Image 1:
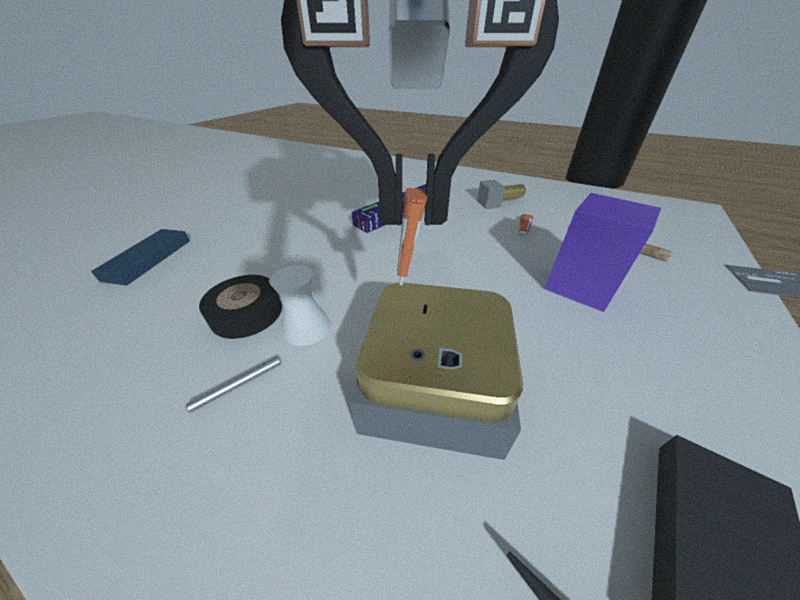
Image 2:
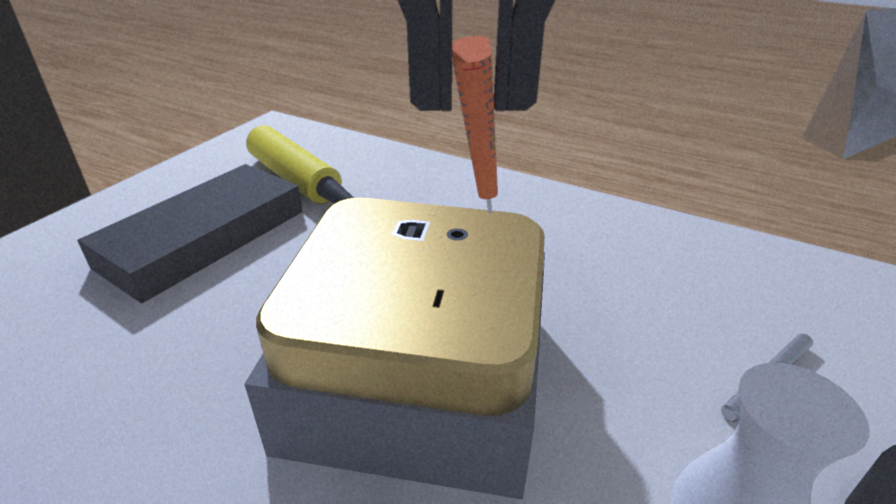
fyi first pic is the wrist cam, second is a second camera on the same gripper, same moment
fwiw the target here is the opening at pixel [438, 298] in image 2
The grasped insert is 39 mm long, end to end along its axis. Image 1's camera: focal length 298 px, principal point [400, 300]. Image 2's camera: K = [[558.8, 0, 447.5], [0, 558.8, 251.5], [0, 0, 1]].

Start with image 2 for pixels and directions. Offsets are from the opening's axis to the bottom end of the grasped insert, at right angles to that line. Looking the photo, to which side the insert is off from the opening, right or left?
Right

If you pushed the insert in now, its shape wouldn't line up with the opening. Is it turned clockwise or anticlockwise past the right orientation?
It's turned anticlockwise past it.

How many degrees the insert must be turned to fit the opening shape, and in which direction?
10° clockwise

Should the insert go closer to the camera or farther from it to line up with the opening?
Closer

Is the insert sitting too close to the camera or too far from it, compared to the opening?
Too far

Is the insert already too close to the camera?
No

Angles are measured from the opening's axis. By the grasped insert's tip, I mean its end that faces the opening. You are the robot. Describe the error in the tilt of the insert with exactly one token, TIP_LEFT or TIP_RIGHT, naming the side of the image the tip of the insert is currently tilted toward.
TIP_RIGHT

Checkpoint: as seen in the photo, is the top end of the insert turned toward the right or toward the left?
left

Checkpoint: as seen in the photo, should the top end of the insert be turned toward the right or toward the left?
right

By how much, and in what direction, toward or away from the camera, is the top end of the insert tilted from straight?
5° toward the camera

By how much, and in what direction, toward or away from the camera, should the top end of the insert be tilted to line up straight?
5° away from the camera
